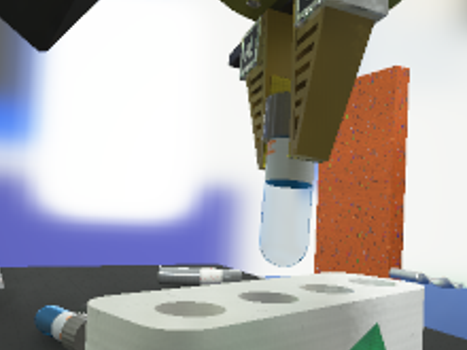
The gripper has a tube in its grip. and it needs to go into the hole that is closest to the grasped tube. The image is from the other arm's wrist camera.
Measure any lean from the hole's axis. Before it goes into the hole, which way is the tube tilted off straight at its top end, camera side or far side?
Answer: Far side
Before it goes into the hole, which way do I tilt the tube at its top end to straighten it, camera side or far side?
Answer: Camera side
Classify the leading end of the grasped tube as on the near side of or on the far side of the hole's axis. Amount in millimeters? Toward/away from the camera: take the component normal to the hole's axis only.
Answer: Hard to tell from this view: probably between 8.0 mm to the near side and 6.0 mm to the far side. A closer look or another angle would help.
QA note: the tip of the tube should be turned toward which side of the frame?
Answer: Right
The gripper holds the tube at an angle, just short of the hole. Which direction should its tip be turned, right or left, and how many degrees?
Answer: Right, 2 degrees
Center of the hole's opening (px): (268,297)
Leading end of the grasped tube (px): (281,267)
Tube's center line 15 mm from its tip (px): (286,213)
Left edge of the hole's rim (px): (237,295)
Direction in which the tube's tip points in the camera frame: [-0.10, 0.98, -0.16]
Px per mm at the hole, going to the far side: 0.7
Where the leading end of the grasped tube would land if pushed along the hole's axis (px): (280,297)
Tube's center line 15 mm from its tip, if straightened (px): (284,212)
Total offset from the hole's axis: 3.5 mm
